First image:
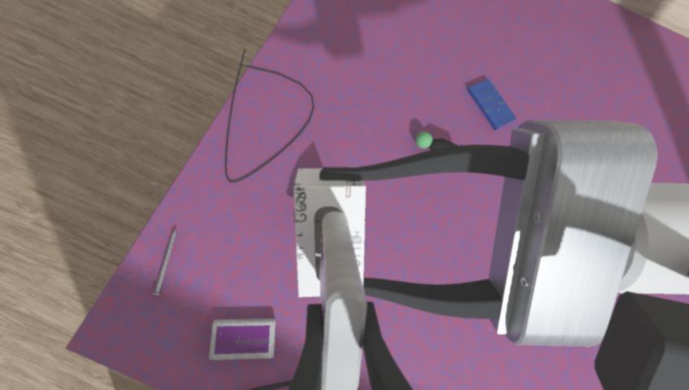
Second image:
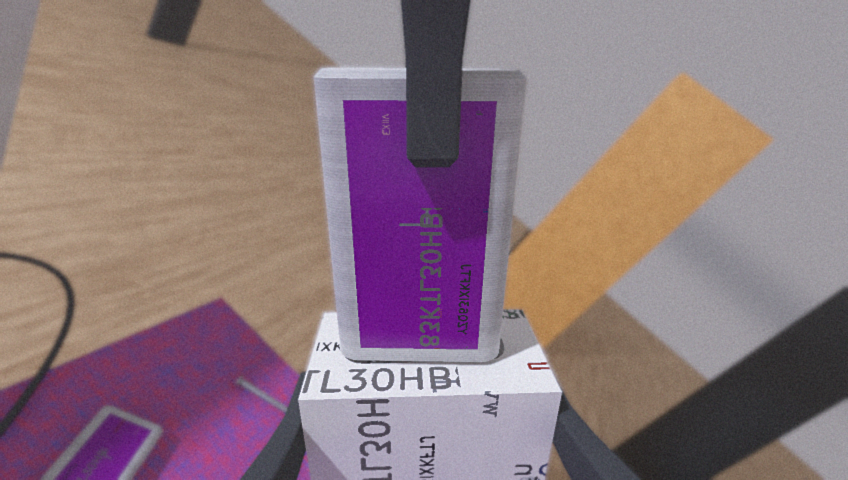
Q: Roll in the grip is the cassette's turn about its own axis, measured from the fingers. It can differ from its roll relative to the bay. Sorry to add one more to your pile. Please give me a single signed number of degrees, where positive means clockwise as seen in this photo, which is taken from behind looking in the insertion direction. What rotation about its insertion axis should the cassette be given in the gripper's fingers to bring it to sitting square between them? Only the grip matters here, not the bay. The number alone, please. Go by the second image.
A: -4
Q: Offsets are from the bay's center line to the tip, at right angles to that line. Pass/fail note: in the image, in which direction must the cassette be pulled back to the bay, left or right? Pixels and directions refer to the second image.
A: Right
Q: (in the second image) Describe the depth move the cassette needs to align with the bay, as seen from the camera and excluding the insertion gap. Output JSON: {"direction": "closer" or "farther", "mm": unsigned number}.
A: {"direction": "farther", "mm": 2.1}
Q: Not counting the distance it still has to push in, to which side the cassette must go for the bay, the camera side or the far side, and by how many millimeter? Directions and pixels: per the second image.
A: To the far side, 2.1 mm.
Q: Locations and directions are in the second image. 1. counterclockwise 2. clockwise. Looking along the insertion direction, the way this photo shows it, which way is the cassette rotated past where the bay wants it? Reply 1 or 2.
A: 2
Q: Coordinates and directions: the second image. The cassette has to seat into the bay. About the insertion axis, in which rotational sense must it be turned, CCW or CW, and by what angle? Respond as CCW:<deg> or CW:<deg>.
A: CCW:4
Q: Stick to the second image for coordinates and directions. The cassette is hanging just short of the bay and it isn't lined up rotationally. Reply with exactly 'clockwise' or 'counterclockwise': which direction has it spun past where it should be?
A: clockwise
